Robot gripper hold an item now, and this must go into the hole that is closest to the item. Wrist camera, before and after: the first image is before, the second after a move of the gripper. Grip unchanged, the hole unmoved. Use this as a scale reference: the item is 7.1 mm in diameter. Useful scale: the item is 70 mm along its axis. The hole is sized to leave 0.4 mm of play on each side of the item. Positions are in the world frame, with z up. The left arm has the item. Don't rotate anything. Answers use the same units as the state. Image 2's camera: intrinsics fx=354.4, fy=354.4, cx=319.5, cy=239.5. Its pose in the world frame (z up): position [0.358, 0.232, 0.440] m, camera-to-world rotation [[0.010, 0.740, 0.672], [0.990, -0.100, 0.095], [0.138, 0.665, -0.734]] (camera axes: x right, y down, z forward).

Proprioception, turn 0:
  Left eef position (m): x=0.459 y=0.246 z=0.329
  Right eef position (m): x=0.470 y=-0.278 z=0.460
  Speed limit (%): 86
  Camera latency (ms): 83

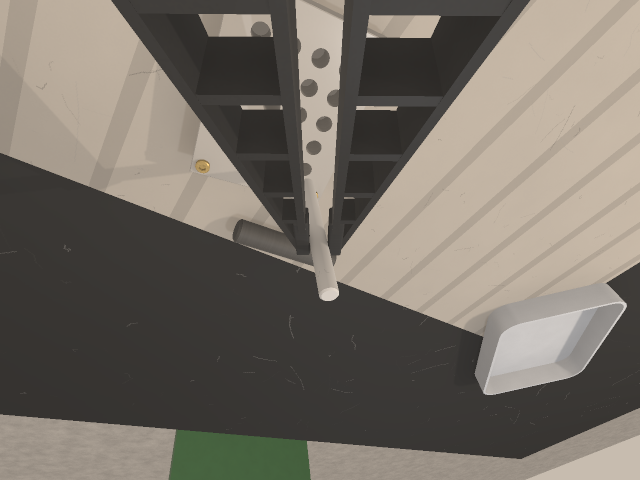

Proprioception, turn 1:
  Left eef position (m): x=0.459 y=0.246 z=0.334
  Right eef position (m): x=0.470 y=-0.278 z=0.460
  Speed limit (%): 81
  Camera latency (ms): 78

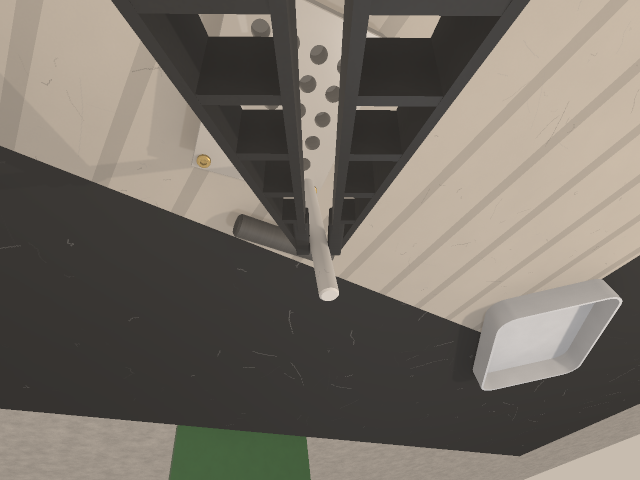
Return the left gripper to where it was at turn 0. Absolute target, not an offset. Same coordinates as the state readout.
x=0.459 y=0.246 z=0.329
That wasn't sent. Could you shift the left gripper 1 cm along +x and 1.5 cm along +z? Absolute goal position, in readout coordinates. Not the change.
x=0.469 y=0.246 z=0.349
